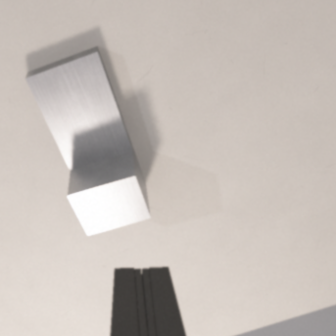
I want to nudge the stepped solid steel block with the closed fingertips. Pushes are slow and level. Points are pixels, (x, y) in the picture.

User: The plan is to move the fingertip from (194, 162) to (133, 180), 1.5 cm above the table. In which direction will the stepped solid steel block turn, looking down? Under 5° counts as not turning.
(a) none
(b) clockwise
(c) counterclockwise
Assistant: b
